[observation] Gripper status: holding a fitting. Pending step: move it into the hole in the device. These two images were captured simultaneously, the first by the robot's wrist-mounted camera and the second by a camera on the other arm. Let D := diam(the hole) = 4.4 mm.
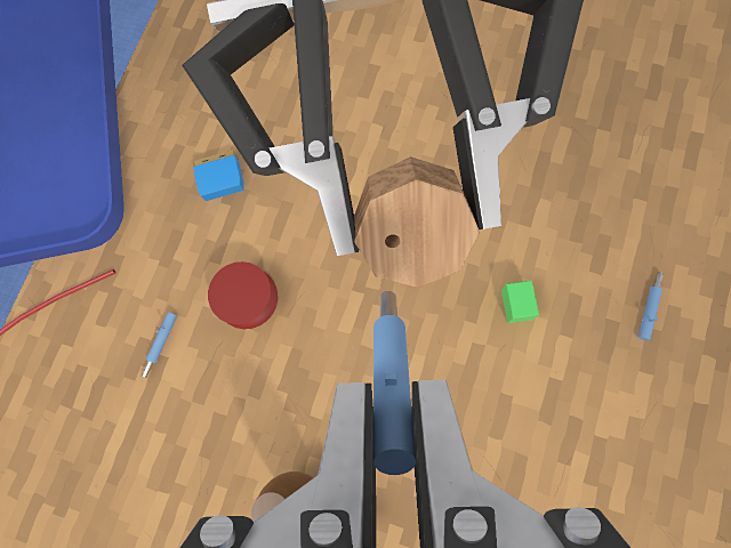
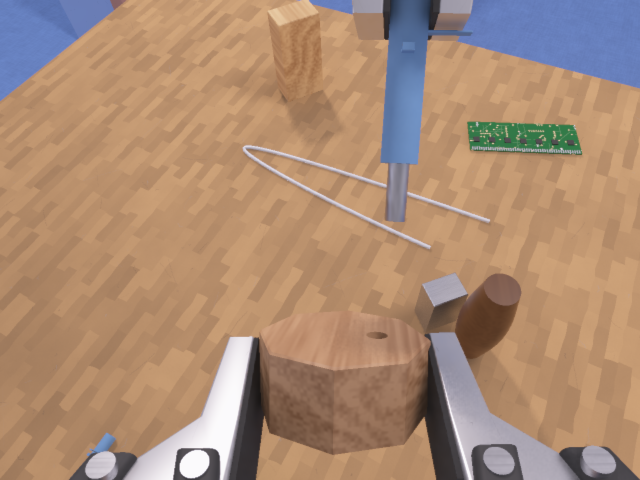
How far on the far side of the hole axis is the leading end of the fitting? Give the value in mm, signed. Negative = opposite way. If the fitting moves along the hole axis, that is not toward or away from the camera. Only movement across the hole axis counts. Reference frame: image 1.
+1.6
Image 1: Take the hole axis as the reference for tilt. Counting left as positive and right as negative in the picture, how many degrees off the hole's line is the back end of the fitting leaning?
2°
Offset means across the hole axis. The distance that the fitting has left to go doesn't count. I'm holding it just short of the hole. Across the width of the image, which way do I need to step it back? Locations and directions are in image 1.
To the right.
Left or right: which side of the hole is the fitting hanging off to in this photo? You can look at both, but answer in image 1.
left
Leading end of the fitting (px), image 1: (388, 297)
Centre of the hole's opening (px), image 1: (392, 241)
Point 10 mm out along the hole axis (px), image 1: (395, 260)
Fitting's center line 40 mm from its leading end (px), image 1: (393, 425)
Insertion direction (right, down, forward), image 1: [-0.03, -0.57, 0.82]
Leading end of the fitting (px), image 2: (394, 220)
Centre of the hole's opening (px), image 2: (377, 335)
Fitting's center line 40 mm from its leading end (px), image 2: (410, 12)
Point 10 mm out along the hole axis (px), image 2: (378, 288)
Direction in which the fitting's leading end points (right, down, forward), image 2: [-0.05, 0.99, 0.14]
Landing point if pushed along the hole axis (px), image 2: (390, 333)
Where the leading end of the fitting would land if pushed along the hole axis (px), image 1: (383, 247)
